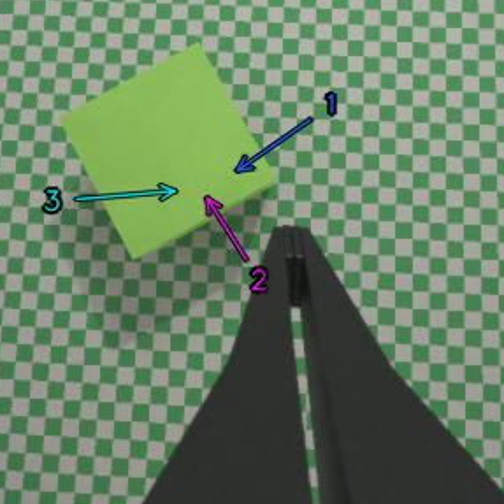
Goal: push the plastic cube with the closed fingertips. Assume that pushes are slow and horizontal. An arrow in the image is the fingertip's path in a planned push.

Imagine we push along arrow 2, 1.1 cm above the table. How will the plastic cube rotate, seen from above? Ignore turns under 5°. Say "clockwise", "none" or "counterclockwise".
none

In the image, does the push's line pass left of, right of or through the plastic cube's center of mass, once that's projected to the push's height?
Through it

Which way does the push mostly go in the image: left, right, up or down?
up

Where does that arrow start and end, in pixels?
From [246, 259] to [207, 198]
